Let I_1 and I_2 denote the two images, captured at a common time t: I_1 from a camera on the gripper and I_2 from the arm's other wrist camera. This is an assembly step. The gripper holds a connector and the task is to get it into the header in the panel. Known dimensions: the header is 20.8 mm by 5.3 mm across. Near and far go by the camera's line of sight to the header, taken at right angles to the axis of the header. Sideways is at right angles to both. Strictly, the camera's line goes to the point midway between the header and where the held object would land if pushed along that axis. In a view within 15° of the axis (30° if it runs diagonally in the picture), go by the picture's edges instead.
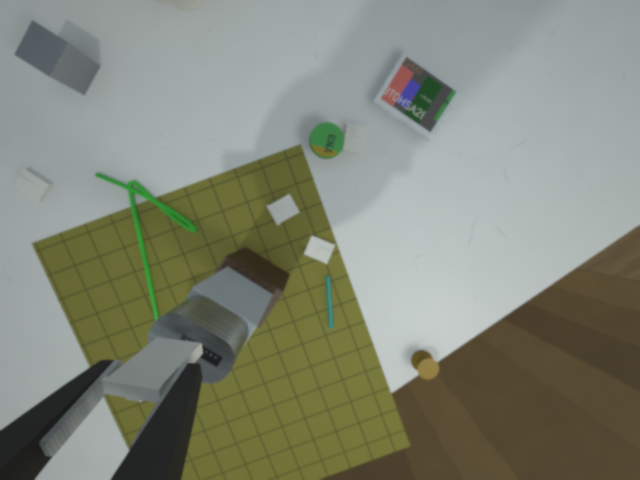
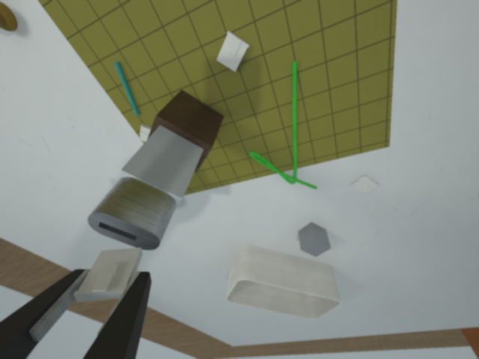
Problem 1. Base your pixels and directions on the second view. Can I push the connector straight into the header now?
Not yet. Swing the connector's back end 3° to the left and 16° further from the camera, pivoting on its leading end. Turn it 31° clockwise, as seen from its back end. Move the connector 8 mm to the left and 3 mm nearer to the camera. Then guide it straight in.
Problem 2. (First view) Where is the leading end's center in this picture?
x=180, y=344
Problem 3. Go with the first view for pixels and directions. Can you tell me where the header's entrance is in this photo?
x=200, y=350
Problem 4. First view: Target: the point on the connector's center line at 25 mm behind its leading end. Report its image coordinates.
x=132, y=390
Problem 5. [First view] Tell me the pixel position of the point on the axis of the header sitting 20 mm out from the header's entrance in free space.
x=179, y=375
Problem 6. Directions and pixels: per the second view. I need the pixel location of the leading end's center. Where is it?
x=122, y=251
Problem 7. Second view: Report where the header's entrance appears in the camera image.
x=118, y=231
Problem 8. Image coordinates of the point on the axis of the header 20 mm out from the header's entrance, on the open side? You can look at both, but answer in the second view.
x=96, y=264
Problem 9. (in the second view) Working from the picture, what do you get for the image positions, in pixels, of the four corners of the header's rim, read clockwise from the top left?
x=99, y=221, x=137, y=236, x=135, y=240, x=98, y=226
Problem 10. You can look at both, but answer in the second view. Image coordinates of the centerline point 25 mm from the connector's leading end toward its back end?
x=102, y=294
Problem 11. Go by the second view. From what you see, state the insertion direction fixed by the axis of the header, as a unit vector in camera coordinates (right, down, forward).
[0.09, -0.64, 0.76]
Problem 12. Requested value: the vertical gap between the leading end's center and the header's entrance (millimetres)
8 mm
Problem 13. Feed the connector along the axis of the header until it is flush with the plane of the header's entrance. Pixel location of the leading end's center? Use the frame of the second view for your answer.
x=130, y=239
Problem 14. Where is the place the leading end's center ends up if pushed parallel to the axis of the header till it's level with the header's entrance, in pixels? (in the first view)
x=188, y=336
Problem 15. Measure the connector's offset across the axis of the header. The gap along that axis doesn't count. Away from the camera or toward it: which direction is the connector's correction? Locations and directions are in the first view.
Away from the camera.
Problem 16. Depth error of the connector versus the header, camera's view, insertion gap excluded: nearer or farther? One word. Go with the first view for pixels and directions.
nearer
